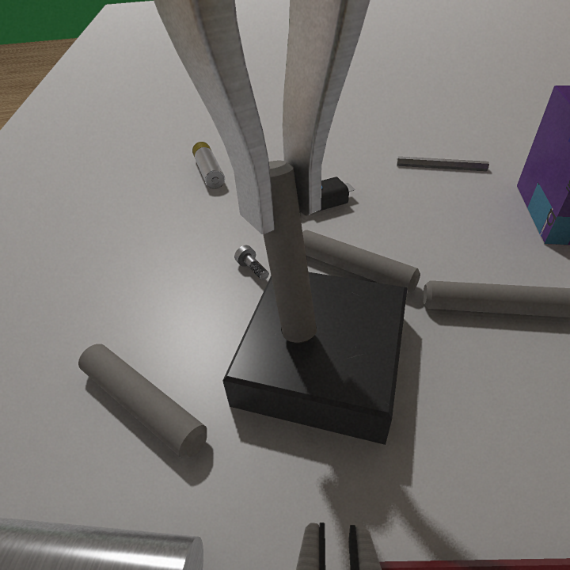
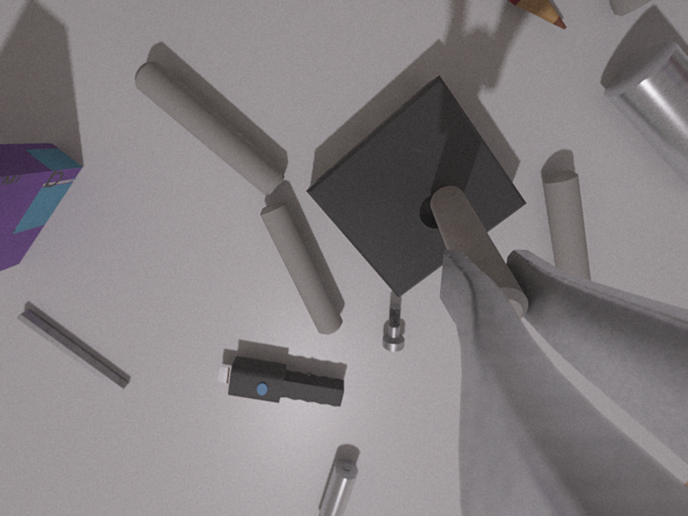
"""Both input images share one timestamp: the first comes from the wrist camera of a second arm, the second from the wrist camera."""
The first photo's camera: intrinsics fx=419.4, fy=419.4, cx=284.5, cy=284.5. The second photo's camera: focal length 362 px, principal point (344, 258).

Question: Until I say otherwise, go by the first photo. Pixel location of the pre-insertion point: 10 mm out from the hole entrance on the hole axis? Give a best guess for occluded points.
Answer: (298, 311)
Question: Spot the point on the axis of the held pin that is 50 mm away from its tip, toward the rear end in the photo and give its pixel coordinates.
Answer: (280, 219)
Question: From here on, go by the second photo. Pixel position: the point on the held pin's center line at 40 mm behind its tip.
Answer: (472, 252)
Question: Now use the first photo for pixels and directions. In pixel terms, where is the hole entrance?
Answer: (298, 328)
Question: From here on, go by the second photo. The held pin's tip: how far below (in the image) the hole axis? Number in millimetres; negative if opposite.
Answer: -5
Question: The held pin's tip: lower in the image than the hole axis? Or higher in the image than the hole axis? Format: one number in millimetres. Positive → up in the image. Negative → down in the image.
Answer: 5
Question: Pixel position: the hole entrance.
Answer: (437, 211)
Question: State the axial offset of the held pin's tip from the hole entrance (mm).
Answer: 2 mm
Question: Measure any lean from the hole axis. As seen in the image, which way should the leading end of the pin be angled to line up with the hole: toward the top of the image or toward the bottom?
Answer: bottom
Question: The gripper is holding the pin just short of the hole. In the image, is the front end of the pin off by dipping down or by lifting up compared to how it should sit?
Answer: up
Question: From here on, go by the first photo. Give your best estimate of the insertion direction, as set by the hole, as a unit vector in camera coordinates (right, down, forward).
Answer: [0.05, 0.72, 0.69]
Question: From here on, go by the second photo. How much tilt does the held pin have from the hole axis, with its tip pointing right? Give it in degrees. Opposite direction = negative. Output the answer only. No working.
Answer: 2.2
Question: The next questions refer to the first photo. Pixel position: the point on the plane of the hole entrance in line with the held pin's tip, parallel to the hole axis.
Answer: (300, 339)
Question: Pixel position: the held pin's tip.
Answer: (300, 335)
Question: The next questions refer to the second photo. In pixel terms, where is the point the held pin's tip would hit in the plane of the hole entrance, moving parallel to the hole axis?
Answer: (445, 199)
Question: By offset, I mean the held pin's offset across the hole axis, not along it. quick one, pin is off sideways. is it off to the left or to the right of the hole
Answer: to the right
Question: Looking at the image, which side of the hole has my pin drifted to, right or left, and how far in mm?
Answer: Right, 3 mm
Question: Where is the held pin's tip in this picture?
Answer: (446, 200)
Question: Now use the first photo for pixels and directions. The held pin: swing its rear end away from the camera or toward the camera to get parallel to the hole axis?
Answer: Toward
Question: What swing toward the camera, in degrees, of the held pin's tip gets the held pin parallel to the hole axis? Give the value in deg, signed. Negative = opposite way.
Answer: -13.4
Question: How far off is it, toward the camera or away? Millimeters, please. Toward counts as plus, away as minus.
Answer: +6 mm
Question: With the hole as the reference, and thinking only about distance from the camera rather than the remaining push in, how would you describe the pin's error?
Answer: Closer to the camera than the target
